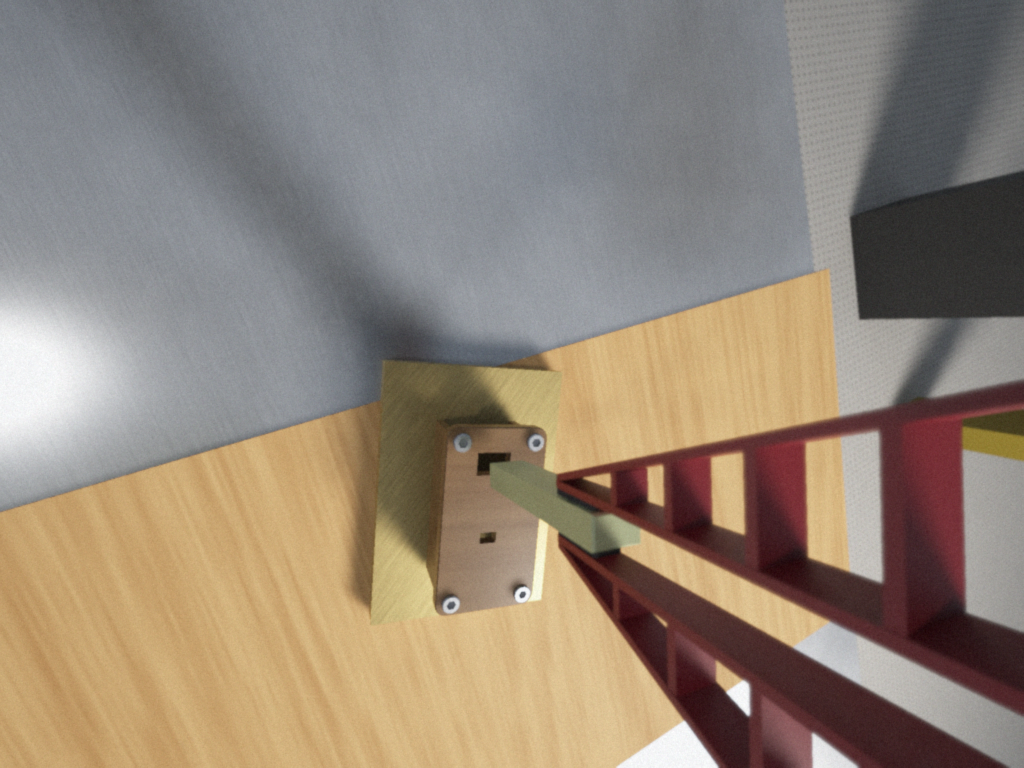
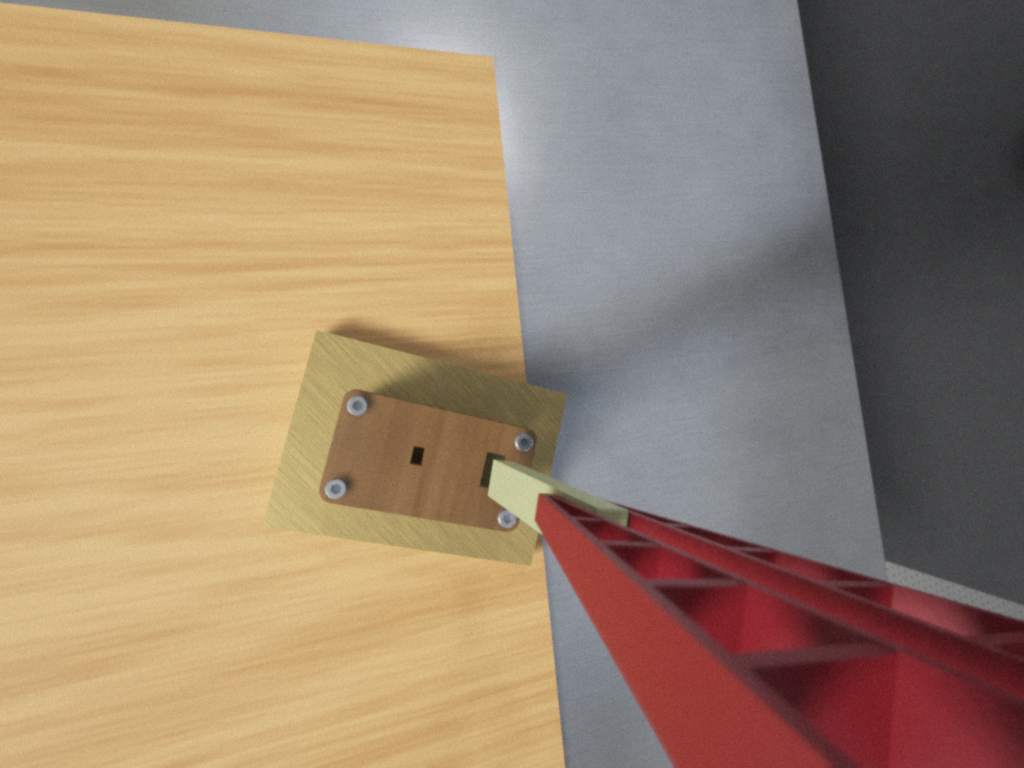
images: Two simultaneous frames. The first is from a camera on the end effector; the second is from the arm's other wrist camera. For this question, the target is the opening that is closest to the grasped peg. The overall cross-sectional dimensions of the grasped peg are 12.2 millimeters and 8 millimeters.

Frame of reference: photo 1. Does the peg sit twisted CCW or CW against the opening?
It sits twisted 3.9° CCW.

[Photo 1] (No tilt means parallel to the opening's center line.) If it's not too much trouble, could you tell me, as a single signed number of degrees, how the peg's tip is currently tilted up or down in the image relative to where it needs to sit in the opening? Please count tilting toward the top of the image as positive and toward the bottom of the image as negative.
-7.2°

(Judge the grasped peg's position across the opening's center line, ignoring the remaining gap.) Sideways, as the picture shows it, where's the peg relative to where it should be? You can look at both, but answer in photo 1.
Too far right
